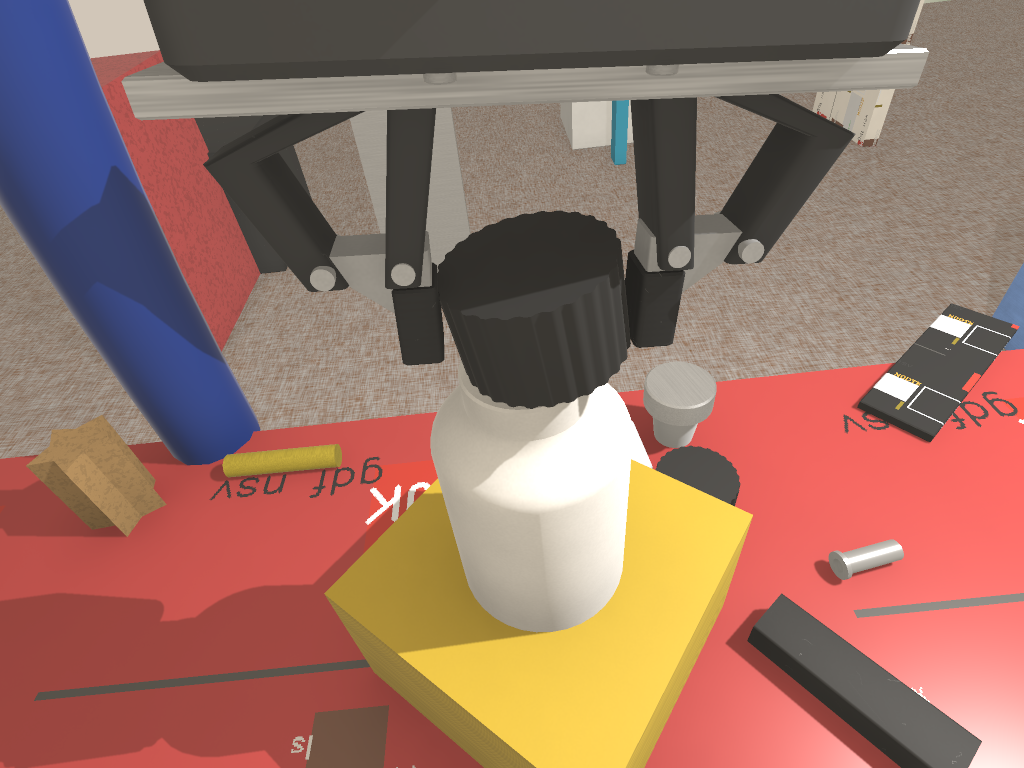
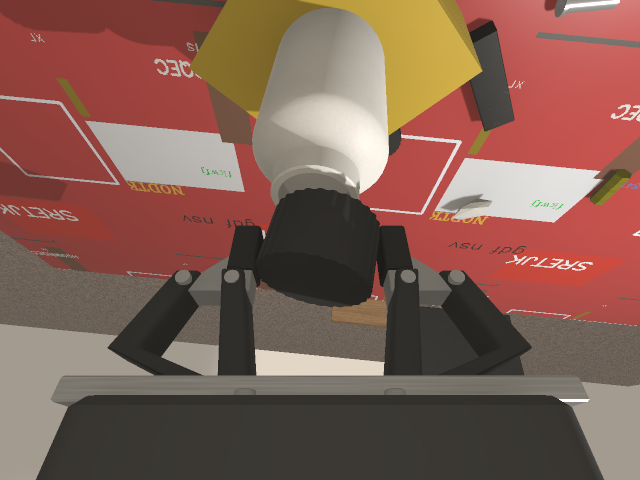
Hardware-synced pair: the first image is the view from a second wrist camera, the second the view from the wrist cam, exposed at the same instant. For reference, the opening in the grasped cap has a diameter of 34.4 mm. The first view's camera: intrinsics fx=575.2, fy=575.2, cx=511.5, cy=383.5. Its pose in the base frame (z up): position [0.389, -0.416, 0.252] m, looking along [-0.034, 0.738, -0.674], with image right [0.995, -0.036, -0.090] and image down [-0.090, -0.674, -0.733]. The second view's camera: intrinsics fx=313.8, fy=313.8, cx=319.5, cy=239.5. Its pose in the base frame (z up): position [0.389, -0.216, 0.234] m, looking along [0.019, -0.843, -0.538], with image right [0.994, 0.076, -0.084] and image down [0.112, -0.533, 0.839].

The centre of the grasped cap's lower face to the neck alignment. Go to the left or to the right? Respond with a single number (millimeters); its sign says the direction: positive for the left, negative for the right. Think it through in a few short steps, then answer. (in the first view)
Leading end at (545, 346), neck at (523, 364)
Gap along the axis ≈ 8.0 mm
Pushed straight on, it lands at (547, 372)
Its miss has a component of 23.0 px to the right
Scale that way ≈ 4.04 px/mm
Offset = 23.0 / 4.04 = 5.7 mm
Final answer: 5.7
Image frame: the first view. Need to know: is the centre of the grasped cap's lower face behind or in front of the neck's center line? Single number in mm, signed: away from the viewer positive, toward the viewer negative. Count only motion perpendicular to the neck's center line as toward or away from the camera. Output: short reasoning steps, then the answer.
The first view: leading end at (545, 346), neck at (523, 364)
The second view: leading end at (326, 224), neck at (314, 199)
Let g be the gap along the axis, d the offset away from the first view's camera, and s the offset to the right in the first view
s ≈ 5.7 mm
In the first view it looks 3.5 mm out along the axis: 0.76 g + 0.65 d - 0.02 s = 3.5
In the second view it looks 8.6 mm out along the axis: 0.77 g - 0.64 d = 8.6
Solving: g = 8.0 mm, d = -3.8 mm
Final answer: -3.8
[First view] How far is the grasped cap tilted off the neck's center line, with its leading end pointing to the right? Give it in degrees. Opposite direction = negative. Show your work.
Leading end at (545, 346)
20 mm back along its center line: (529, 276)
If it were straight, that would be at (541, 273)
The difference has a component of 12.0 px to the left
At about 4.71 px/mm, that's 12.0 / 4.71 = 2.5 mm
Its tail end leans asin(2.5 / 20) = 7° that way, so its leading end points to the right
Final answer: 7
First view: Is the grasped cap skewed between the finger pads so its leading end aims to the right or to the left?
right
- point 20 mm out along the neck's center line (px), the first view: (517, 297)
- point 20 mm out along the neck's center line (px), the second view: (309, 244)
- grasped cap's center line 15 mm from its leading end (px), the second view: (318, 259)
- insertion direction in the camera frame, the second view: [0.08, -0.84, 0.54]
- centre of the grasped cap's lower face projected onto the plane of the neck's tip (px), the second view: (328, 207)
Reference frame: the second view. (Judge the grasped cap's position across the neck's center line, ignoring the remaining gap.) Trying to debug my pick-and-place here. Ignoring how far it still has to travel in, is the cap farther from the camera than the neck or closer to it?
Farther
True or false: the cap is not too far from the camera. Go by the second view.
False
